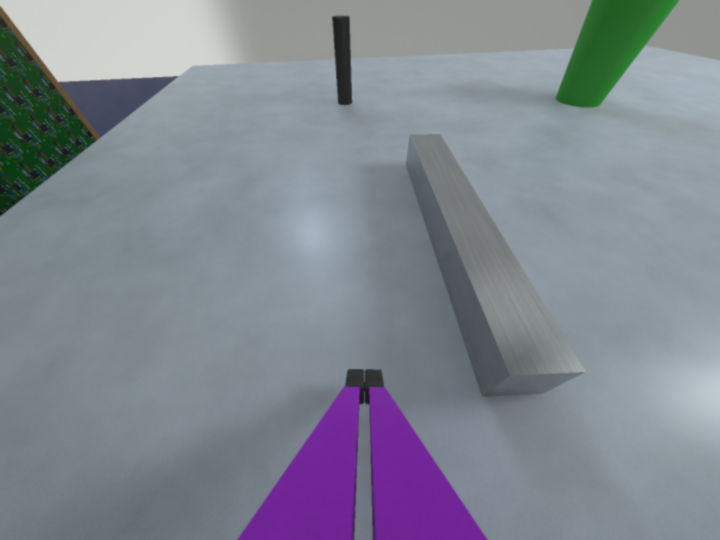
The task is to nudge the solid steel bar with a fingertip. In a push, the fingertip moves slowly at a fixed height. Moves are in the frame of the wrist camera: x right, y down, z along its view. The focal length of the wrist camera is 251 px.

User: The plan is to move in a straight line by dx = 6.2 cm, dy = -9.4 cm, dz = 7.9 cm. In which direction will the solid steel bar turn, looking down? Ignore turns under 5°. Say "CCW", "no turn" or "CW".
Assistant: no turn

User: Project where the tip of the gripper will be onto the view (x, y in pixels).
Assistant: (441, 215)

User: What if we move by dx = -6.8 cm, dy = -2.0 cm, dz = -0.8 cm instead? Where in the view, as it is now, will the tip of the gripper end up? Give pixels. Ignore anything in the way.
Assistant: (210, 339)

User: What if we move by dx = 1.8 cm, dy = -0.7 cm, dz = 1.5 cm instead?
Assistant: (397, 351)

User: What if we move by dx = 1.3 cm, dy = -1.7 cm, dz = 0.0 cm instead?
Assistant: (392, 339)

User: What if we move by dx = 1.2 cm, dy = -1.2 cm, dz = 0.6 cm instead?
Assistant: (387, 348)
